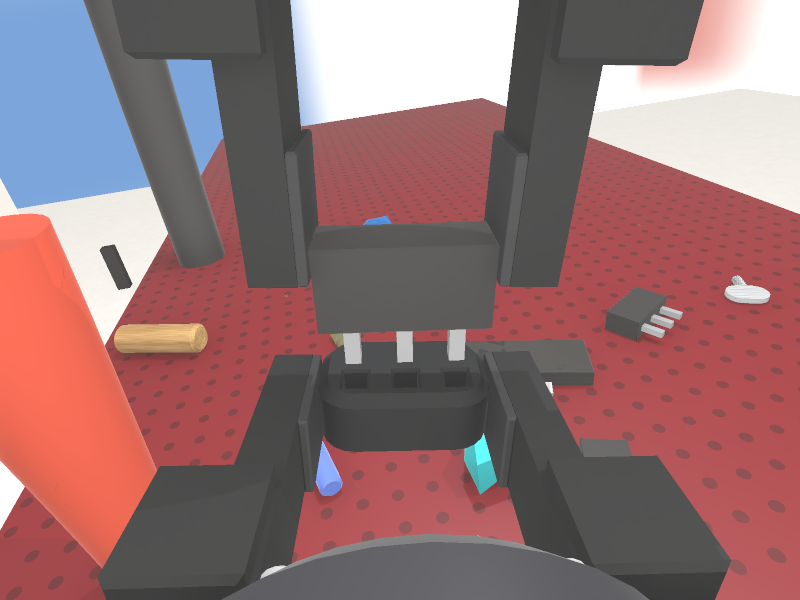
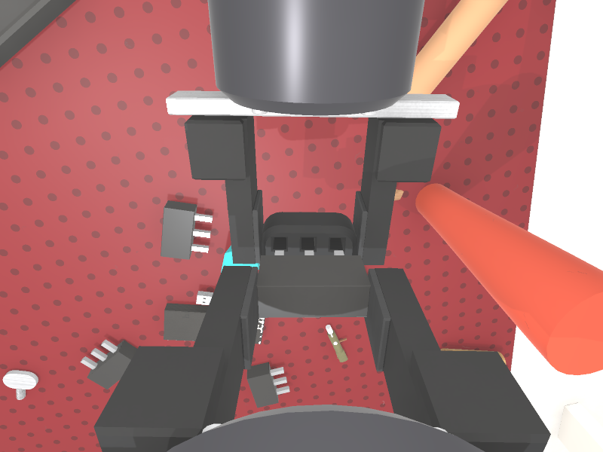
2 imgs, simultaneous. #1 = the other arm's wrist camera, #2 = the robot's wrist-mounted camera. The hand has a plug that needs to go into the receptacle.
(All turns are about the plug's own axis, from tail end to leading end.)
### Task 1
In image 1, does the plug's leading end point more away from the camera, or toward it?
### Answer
away

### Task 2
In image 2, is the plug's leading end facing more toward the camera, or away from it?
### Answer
away

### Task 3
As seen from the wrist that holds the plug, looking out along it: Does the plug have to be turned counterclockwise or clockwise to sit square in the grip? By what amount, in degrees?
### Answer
0°
